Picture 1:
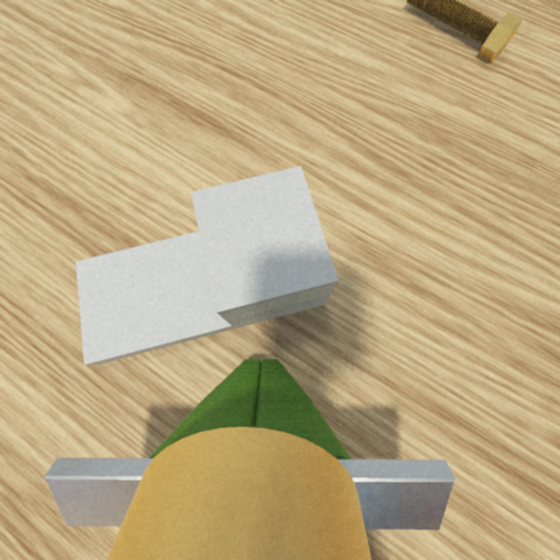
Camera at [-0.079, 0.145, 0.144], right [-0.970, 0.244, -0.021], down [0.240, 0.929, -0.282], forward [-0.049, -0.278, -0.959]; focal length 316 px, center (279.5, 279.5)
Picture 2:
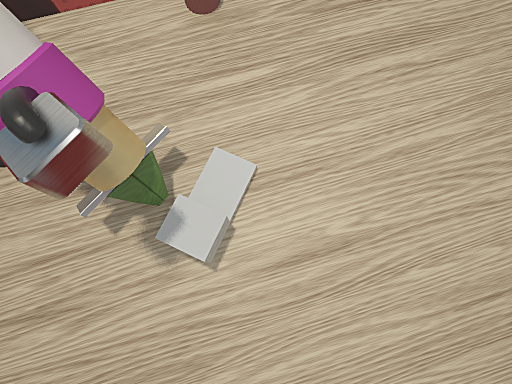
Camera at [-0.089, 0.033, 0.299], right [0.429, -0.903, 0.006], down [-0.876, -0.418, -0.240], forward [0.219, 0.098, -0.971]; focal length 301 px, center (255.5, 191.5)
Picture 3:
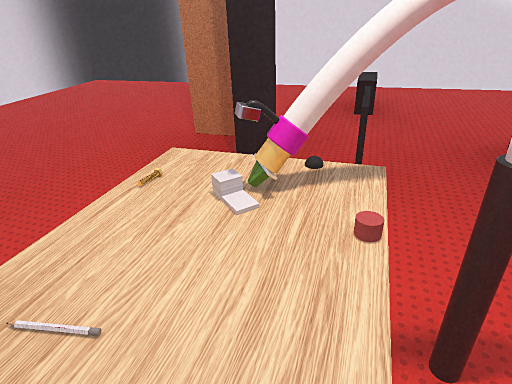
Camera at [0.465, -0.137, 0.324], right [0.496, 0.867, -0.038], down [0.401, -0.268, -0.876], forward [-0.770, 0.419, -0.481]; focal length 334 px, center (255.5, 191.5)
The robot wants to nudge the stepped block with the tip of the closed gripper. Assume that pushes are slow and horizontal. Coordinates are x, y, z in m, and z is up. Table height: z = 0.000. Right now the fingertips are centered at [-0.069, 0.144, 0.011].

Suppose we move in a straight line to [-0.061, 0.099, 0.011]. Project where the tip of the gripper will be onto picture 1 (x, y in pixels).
[222, 278]

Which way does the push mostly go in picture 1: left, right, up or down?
up

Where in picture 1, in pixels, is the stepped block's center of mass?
[235, 265]

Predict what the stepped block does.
It slides, and turns clockwise by about 20° (seen from above).
